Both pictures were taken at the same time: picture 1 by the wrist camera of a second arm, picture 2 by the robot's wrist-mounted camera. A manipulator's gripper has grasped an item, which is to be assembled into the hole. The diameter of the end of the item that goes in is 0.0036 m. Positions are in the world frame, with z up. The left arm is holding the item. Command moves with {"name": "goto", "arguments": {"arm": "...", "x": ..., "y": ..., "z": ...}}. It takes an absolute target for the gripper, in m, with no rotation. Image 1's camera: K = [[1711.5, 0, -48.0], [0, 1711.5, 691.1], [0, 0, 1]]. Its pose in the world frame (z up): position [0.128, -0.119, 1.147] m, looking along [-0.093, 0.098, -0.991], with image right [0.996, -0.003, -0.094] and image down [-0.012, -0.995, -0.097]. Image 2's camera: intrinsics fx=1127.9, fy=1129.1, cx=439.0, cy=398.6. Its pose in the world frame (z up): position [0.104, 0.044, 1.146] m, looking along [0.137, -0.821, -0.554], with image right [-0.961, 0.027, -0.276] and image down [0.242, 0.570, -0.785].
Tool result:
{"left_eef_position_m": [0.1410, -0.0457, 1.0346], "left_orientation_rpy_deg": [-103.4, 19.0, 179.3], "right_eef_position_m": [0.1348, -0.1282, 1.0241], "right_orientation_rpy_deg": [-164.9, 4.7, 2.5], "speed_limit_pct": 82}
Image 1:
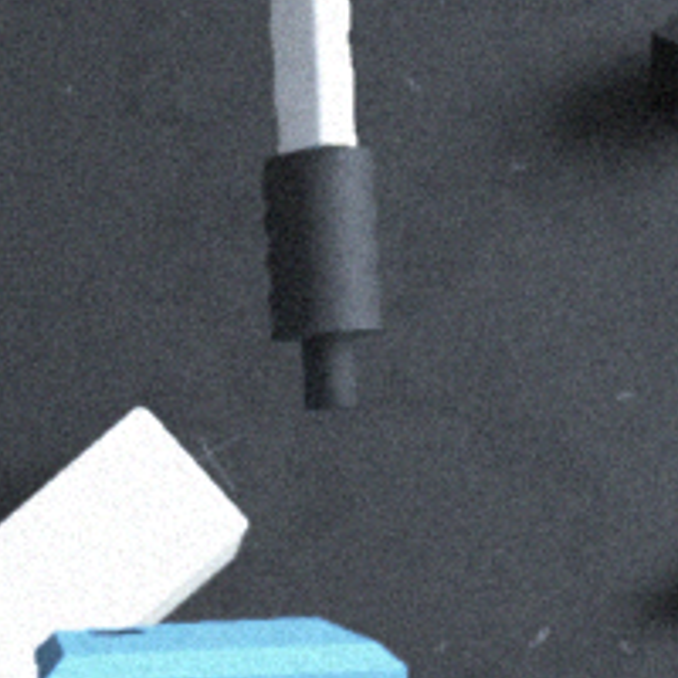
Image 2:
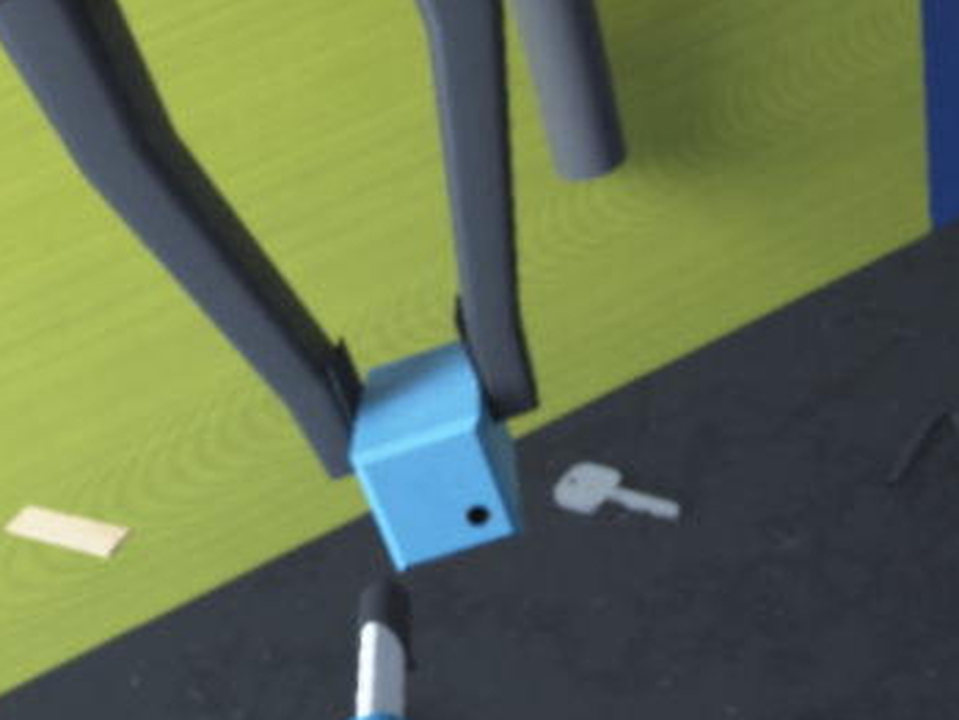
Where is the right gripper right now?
[0.1348, -0.1282, 1.0241]

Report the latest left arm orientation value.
[-103.4, 19.0, 179.3]
